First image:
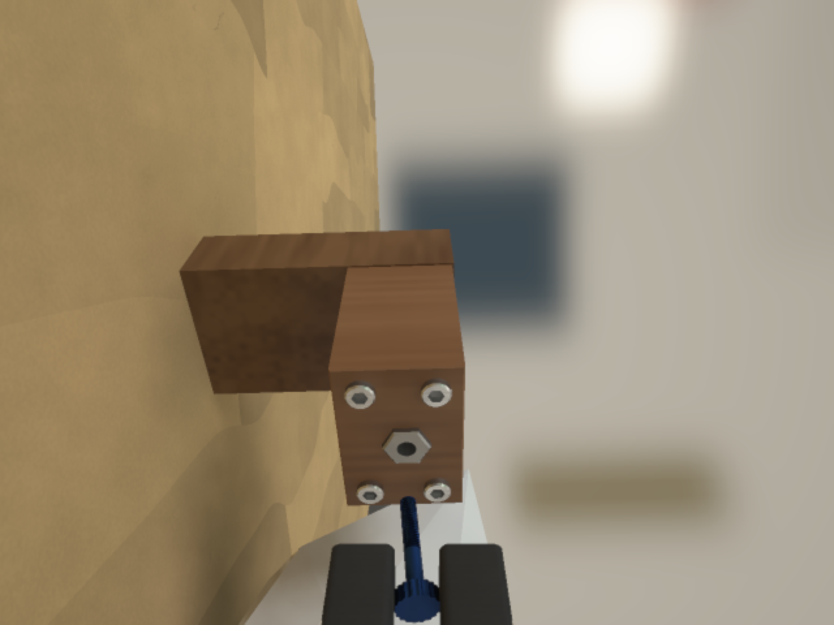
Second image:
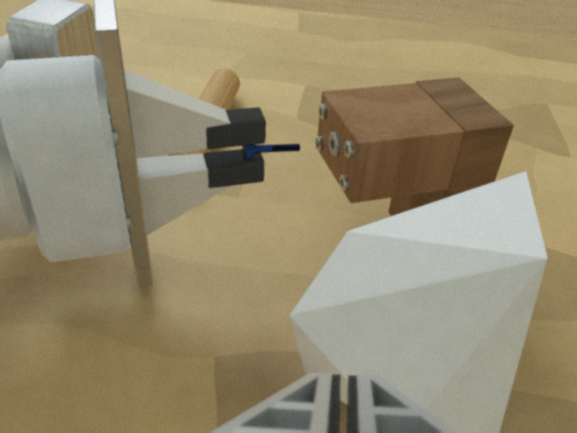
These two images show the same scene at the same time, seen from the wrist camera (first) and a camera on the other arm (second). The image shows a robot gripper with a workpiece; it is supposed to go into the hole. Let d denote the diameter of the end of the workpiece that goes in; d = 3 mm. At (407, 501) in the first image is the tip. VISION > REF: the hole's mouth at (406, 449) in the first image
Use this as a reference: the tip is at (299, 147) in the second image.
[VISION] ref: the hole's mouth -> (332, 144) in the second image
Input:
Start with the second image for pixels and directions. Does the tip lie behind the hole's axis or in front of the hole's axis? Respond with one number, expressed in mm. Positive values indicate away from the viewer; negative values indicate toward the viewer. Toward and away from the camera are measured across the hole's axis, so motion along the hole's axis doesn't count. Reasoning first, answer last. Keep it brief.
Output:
The second image: tip at (299, 147), hole at (332, 144)
The first image: tip at (407, 501), hole at (406, 449)
Let g be the gap along the axis, d the offset away from the second image's camera, and s the offset downward in the second image
s ≈ -0.3 mm
In the second image it looks 12.0 mm out along the axis: 0.94 g + 0.35 d = 12.0
In the first image it looks 9.1 mm out along the axis: 0.72 g - 0.56 d + 0.41 s = 9.1
Solving: g = 12.8 mm, d = 0.0 mm
Final answer: 0.0

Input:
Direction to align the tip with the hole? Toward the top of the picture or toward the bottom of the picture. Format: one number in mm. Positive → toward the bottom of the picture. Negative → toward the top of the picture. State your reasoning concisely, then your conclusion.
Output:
Tip at (299, 147), hole at (332, 144)
Gap along the axis ≈ 12.8 mm
Pushed straight in, it lands at (332, 143)
Its miss has a component of 0.7 px toward the top of the picture
Scale that way ≈ 2.74 px/mm
Offset = 0.7 / 2.74 = 0.3 mm
Final answer: 0.3

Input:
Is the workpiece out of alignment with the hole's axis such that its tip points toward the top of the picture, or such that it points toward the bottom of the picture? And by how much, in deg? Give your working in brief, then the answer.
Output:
Tip at (299, 147)
20 mm back along its center line: (245, 149)
If it were straight, that would be at (245, 153)
The difference has a component of 4.1 px toward the top of the picture
At about 2.86 px/mm, that's 4.1 / 2.86 = 1.4 mm
Its back end leans asin(1.4 / 20) = 4° that way, so its tip points toward the bottom of the picture
Final answer: 4° down

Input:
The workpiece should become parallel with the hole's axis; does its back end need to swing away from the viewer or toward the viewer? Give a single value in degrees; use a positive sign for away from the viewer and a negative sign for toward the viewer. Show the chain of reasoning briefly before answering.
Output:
If it were straight, the workpiece would be seen about 73° from end-on
It's seen about 71° from end-on
Its back end leans 73 - 71 = 2° toward the viewer, so its tip points away from the viewer
Final answer: 2
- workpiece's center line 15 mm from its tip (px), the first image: (414, 576)
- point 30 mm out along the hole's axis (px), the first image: (405, 591)
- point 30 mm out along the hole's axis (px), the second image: (253, 153)
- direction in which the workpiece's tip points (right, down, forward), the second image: [0.95, -0.07, 0.29]
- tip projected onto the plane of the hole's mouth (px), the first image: (408, 448)
